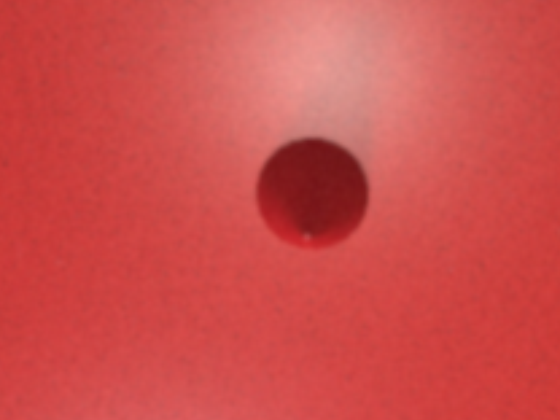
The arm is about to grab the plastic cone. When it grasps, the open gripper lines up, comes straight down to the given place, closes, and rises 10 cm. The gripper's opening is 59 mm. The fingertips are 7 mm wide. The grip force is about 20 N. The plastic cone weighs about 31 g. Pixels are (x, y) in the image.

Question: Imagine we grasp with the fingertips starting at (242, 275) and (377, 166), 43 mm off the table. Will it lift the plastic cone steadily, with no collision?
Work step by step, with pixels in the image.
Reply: Way in: clear.
The fingers overlap it by 22 mm from their tips.
Width at the pads: 15 mm
Once gripped, the pads press on it about 20° from head-on.
Weight: about 31 g
Center of mass: (311, 204), 0 mm horizontally from the middle of where it's gripped
The pads can hold that.
Answer: Yes.
